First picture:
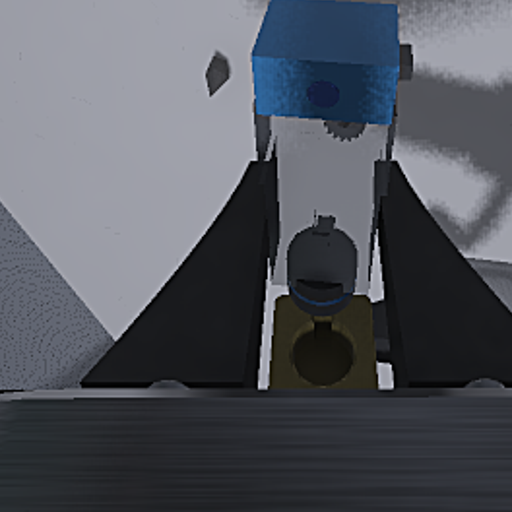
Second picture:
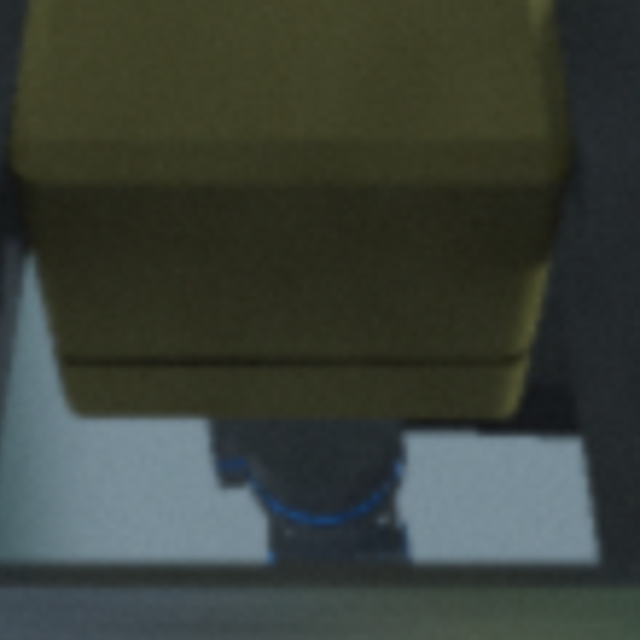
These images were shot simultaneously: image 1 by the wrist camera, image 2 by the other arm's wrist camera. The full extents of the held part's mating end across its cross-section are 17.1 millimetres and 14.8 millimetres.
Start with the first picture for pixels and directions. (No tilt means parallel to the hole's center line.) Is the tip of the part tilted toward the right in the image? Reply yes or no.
no
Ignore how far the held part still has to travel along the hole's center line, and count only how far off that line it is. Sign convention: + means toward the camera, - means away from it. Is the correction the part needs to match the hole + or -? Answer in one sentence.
The correction is -.
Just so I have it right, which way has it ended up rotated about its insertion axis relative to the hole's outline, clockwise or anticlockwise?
Clockwise
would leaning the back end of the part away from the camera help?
yes
